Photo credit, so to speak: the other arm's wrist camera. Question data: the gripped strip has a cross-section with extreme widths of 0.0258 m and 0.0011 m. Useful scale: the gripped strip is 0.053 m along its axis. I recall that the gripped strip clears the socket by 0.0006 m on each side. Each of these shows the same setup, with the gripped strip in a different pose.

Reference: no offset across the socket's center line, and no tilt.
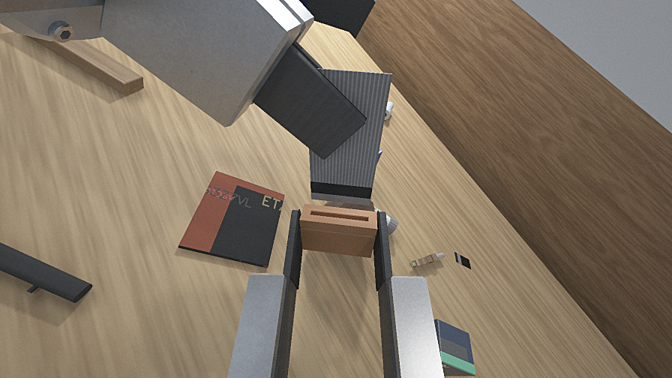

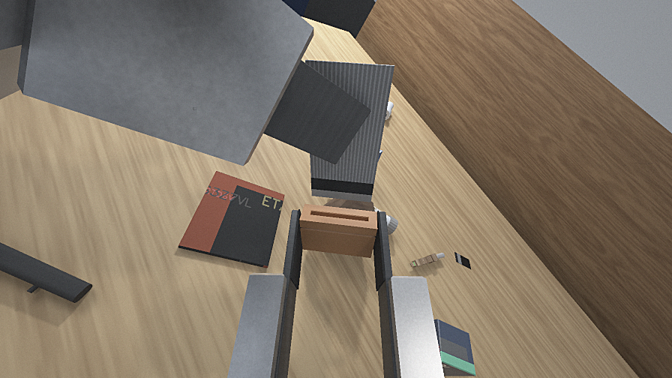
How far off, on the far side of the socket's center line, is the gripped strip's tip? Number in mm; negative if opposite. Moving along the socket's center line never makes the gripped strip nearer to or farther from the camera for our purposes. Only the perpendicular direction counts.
0
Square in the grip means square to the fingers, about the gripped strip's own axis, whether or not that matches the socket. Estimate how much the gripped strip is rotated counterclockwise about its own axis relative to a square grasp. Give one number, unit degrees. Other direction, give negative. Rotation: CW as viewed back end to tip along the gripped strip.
-30.8
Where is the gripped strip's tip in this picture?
(341, 198)
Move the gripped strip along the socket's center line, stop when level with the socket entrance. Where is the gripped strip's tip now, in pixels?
(340, 216)
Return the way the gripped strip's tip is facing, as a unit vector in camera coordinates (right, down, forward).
[-0.03, 0.76, 0.65]
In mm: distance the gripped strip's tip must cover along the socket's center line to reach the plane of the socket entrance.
11 mm

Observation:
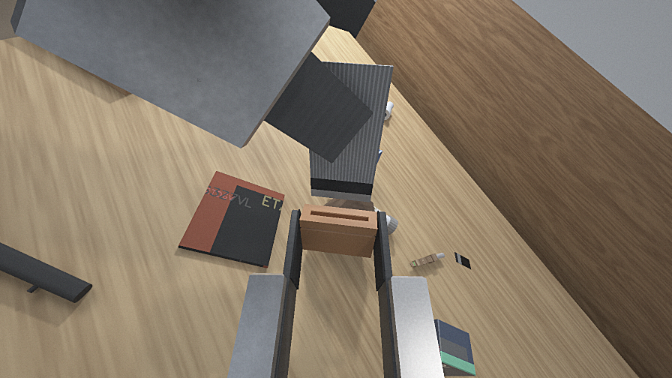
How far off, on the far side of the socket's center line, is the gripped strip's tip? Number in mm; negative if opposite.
0
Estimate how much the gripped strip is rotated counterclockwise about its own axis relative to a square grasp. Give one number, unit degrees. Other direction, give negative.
-29.6
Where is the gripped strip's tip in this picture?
(340, 198)
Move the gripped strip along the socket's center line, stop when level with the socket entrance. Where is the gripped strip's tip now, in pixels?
(339, 215)
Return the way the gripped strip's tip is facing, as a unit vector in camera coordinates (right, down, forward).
[-0.03, 0.76, 0.65]
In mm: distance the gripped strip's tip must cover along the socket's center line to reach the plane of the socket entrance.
11 mm

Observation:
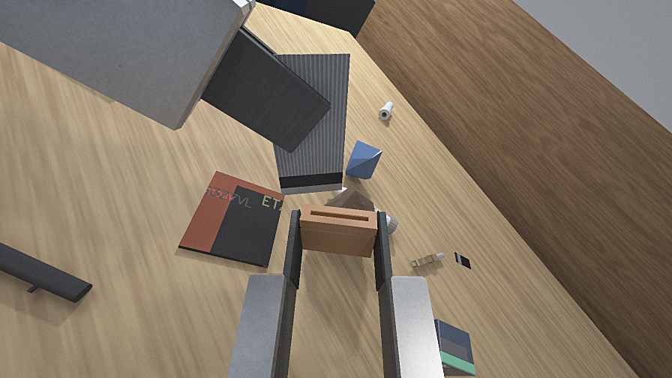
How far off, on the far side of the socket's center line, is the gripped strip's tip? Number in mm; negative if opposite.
2
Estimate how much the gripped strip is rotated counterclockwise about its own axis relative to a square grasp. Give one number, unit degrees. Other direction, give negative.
0.0
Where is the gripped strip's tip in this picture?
(312, 191)
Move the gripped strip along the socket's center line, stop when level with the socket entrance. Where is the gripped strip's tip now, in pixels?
(313, 213)
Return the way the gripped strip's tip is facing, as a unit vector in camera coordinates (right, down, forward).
[-0.03, 0.73, 0.69]
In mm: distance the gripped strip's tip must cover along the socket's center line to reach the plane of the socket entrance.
13 mm
